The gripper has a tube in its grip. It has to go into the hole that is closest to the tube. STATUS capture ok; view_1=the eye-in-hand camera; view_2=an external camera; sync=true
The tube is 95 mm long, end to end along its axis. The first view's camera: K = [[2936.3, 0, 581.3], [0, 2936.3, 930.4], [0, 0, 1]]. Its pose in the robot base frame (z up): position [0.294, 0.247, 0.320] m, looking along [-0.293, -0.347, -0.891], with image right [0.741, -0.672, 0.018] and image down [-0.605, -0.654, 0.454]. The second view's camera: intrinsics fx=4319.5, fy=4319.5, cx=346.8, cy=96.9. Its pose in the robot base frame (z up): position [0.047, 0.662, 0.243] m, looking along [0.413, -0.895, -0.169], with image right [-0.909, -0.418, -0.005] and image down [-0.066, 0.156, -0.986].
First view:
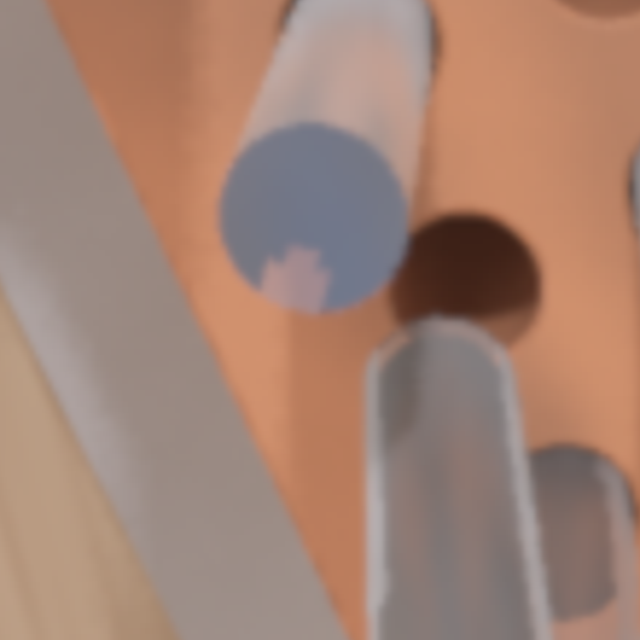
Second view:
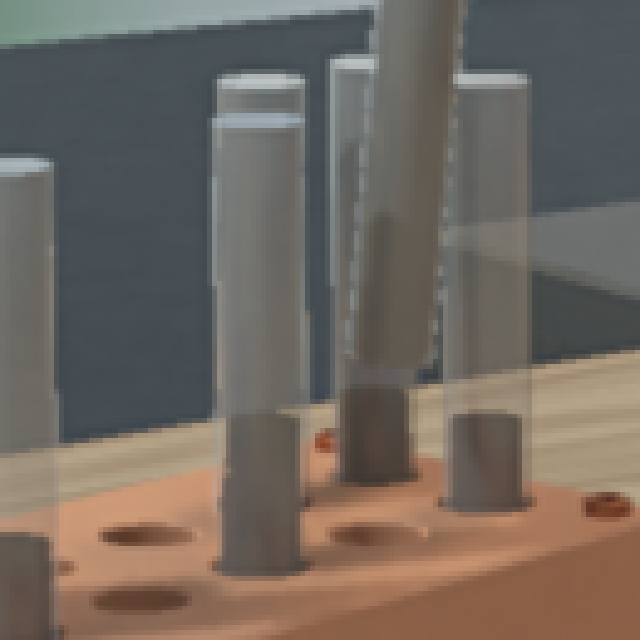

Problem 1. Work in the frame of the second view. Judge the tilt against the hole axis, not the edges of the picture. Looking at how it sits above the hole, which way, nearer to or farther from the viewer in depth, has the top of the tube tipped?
Away from the viewer

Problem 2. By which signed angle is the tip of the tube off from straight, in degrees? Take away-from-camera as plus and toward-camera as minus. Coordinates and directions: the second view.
-6°

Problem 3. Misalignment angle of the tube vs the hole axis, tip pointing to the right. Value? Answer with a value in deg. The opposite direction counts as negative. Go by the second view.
-5

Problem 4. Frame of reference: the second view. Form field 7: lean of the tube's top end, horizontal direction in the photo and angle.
Right, 5°

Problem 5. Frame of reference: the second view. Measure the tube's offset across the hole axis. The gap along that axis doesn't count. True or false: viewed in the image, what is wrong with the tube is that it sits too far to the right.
True

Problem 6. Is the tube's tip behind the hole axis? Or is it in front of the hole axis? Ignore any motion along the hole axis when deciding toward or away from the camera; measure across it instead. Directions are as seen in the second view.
in front
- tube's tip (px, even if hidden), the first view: (439, 386)
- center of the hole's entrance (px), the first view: (465, 290)
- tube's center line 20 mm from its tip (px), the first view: (450, 515)
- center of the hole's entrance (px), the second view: (376, 532)
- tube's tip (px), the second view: (389, 363)
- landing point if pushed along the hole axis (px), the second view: (389, 534)
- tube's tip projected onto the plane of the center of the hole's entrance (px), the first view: (446, 305)

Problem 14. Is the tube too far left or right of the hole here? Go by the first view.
left
